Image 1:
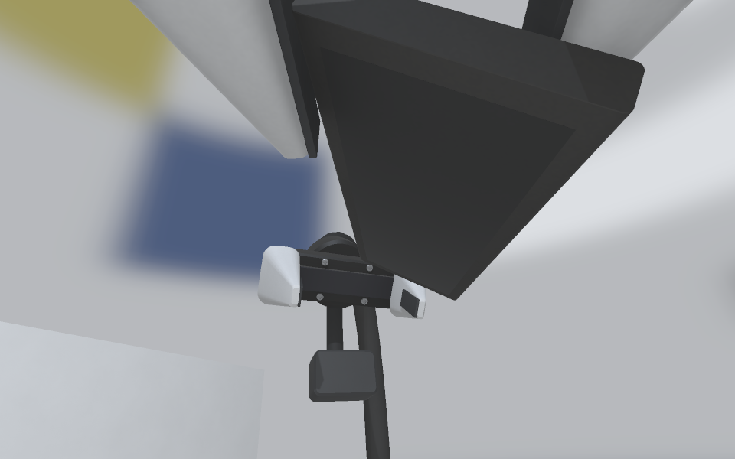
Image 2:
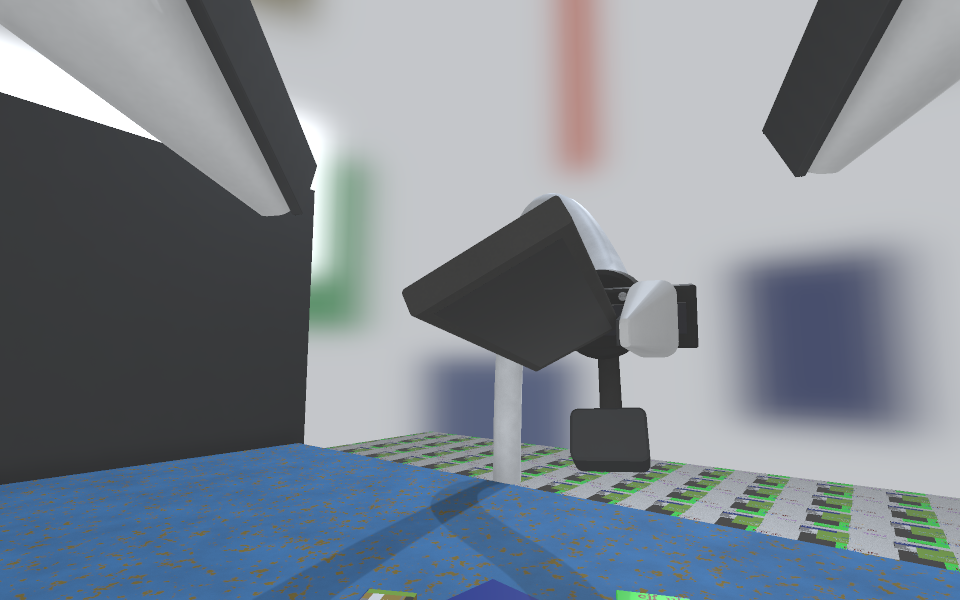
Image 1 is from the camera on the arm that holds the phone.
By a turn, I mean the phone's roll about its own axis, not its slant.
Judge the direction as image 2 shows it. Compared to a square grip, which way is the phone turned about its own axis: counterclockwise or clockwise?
Counterclockwise
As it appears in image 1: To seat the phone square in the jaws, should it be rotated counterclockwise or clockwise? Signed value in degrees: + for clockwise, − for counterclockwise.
-28
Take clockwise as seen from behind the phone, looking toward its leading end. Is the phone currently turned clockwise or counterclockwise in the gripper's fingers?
Clockwise
